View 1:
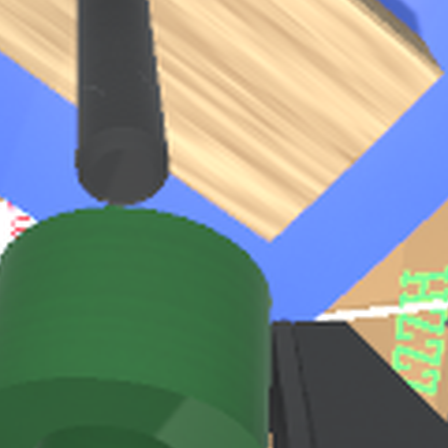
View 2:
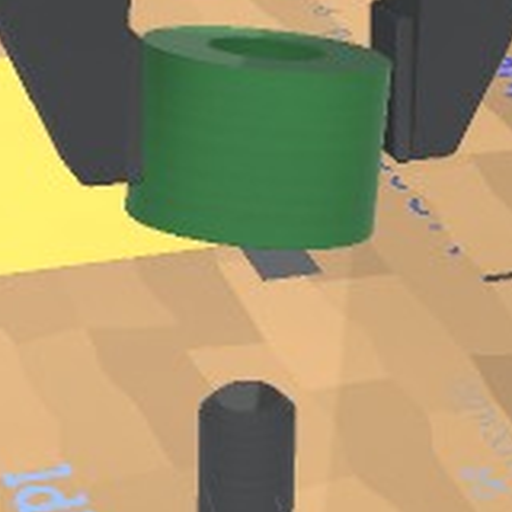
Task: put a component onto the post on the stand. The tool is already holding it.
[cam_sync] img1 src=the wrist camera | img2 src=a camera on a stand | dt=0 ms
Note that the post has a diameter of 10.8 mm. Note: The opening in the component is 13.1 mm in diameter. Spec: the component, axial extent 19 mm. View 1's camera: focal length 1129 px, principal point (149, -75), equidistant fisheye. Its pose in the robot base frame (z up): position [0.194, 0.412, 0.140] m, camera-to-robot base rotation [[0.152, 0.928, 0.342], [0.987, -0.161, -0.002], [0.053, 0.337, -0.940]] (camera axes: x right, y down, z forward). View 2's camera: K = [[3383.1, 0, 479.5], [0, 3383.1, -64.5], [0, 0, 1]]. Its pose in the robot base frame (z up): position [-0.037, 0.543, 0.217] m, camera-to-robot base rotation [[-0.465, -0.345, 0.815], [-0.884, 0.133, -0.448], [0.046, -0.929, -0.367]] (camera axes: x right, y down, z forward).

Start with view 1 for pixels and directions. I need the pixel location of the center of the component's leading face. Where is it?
(131, 299)
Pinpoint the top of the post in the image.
(123, 175)
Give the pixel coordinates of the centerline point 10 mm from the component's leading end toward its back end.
(120, 382)
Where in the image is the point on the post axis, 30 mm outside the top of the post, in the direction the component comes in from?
(134, 351)
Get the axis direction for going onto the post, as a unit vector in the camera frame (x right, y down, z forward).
[-0.05, -0.34, 0.94]
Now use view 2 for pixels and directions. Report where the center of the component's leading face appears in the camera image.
(249, 221)
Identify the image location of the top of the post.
(248, 395)
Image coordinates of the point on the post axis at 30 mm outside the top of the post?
(254, 150)
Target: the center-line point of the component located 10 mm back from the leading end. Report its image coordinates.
(258, 130)
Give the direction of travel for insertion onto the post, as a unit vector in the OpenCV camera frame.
[-0.05, 0.93, 0.37]
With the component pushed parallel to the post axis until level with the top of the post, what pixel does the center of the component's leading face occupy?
(245, 391)
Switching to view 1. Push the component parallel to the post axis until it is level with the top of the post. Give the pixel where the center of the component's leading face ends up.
(124, 183)
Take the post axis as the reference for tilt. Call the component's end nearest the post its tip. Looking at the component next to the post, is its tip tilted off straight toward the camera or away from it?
Its tip is tilted off toward the camera.
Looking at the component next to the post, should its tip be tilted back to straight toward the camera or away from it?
Its tip should be tilted back away from the camera.
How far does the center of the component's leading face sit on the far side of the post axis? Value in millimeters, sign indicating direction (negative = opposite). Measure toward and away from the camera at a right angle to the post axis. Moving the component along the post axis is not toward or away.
1.0
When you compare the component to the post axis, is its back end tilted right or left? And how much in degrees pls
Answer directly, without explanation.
9° left
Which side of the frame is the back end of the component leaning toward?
Left
